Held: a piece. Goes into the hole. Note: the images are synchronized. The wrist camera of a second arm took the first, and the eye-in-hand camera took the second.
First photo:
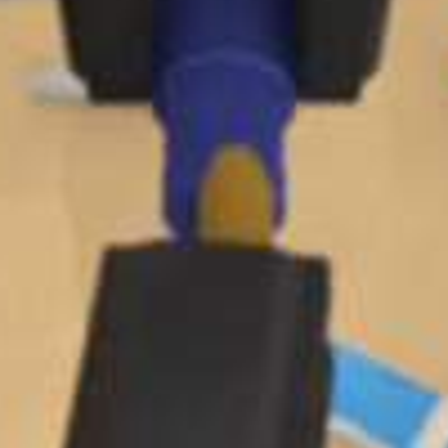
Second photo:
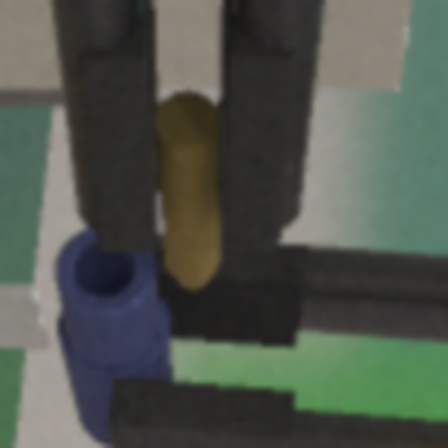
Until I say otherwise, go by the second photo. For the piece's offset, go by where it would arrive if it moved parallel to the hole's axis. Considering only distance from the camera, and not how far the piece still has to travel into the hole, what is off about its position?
It is too close to the camera
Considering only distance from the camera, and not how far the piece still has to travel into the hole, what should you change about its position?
Move it farther from the camera
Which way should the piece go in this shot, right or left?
It should go left.
